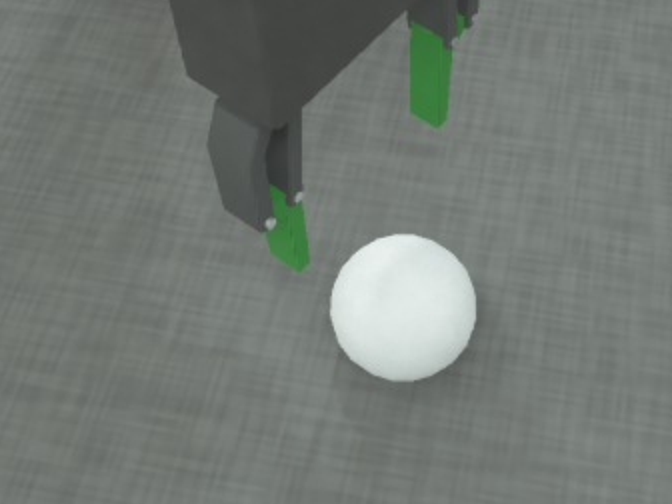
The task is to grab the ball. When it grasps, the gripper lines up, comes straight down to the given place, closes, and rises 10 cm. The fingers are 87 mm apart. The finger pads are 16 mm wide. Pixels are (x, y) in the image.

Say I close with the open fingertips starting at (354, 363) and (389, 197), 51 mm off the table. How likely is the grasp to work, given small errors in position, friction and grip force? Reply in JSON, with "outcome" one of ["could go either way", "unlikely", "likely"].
{"outcome": "unlikely"}
